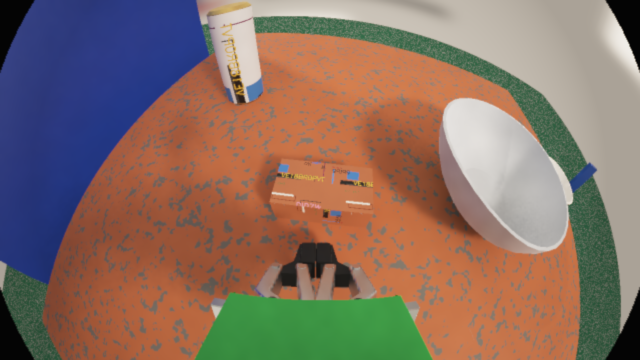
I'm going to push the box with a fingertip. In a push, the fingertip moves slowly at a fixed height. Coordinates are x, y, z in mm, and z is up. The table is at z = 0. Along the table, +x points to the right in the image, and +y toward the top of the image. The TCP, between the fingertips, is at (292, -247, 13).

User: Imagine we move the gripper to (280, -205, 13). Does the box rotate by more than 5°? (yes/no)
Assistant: yes

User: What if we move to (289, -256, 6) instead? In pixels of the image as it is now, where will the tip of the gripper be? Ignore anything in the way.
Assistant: (312, 264)
